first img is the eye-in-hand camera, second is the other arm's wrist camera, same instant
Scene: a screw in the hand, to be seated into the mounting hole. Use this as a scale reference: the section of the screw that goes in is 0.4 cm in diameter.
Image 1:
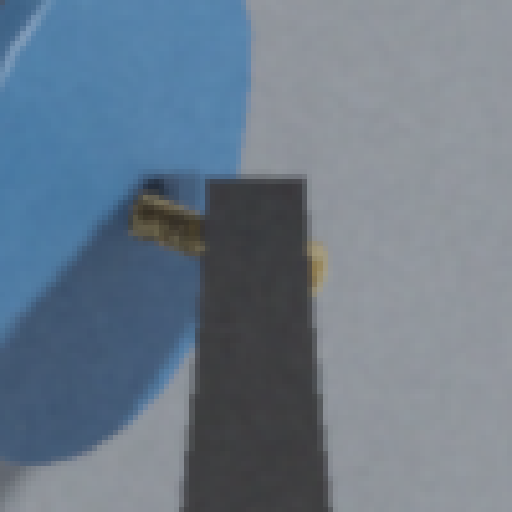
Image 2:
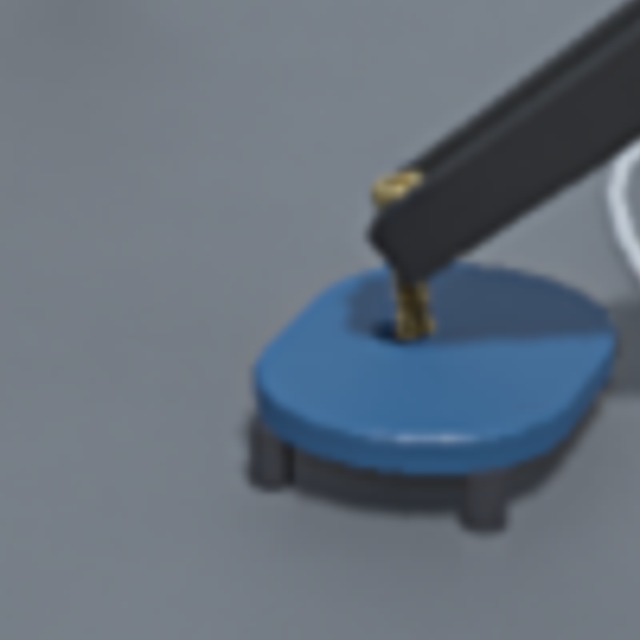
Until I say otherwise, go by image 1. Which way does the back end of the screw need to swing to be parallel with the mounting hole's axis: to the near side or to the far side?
Near side
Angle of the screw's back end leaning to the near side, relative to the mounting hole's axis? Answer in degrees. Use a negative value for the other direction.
-6.5
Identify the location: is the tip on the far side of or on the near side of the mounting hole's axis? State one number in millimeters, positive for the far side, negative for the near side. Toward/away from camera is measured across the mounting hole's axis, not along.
-2.2
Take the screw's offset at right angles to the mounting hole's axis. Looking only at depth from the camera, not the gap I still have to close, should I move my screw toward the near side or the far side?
Toward the far side.
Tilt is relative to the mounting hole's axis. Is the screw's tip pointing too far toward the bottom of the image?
Yes
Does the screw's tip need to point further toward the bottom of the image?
No
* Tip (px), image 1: (139, 214)
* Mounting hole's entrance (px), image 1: (154, 208)
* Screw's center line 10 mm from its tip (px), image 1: (235, 249)
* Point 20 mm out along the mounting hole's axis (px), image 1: (328, 295)
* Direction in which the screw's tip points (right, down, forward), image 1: [-0.85, -0.32, 0.42]
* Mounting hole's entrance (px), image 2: (397, 332)
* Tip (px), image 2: (417, 333)
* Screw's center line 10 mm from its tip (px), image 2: (406, 247)
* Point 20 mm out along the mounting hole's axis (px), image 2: (404, 161)
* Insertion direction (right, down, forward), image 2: [-0.02, 0.96, 0.27]
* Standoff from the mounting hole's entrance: 0.4 mm
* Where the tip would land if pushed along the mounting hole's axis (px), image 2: (417, 336)
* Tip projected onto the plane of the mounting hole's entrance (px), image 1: (136, 212)
